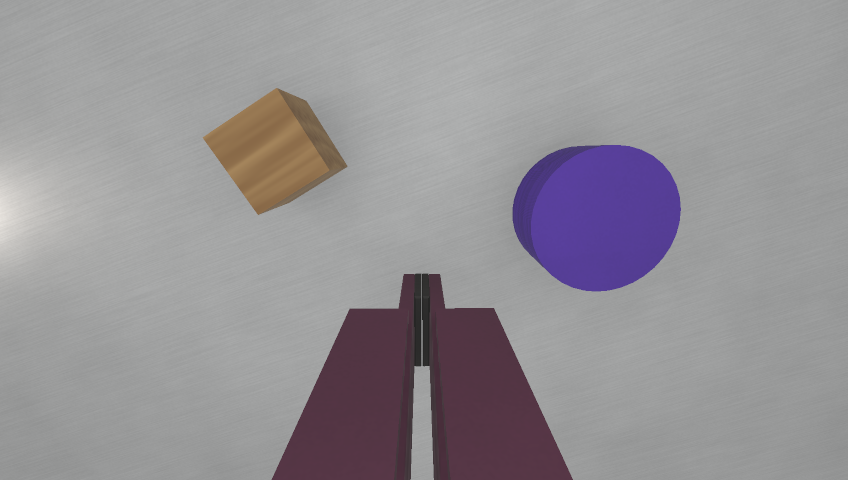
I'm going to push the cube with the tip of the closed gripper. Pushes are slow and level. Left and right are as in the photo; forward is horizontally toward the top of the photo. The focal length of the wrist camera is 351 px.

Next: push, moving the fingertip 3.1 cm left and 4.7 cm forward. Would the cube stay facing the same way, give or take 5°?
No.

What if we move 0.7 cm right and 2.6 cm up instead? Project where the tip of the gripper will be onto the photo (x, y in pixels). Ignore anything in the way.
[448, 343]

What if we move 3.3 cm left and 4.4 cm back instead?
[332, 414]
